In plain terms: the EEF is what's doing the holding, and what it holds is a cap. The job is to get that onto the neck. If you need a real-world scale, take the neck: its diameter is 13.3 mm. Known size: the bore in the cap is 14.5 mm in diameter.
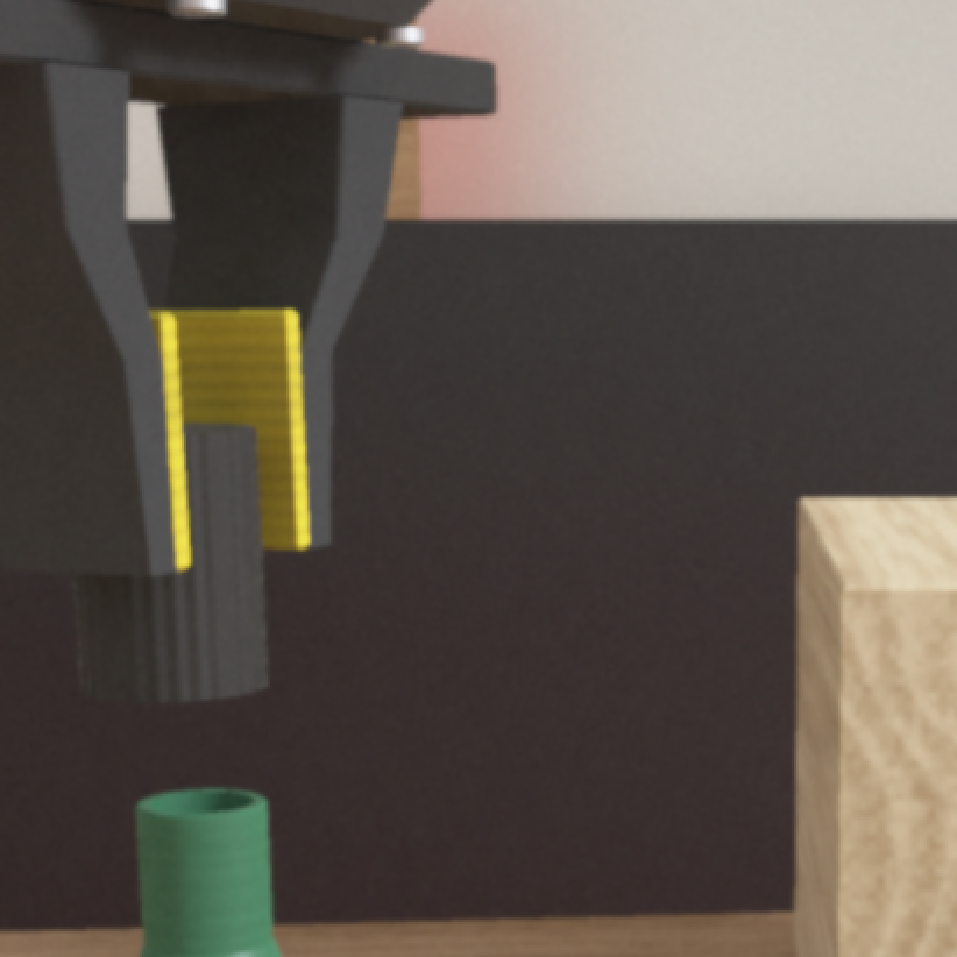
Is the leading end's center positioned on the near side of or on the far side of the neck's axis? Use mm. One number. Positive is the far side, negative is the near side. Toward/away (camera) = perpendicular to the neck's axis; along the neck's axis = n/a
+1.6

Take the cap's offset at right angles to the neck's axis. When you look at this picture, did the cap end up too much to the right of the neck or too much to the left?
left

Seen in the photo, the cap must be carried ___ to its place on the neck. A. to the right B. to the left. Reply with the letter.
A

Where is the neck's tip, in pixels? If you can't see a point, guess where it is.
(201, 802)

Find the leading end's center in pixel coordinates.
(174, 686)

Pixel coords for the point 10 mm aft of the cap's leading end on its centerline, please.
(169, 589)

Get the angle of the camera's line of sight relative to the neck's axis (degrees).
78.1

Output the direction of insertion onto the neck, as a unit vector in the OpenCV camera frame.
[0.00, 0.97, 0.23]

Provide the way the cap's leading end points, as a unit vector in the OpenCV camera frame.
[0.00, 0.97, 0.23]

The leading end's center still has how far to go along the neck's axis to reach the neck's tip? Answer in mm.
12.0 mm

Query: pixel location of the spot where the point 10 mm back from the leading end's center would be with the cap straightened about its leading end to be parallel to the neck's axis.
(169, 589)

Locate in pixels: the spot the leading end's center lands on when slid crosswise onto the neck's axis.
(196, 688)

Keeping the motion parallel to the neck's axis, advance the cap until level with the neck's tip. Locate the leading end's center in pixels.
(180, 800)
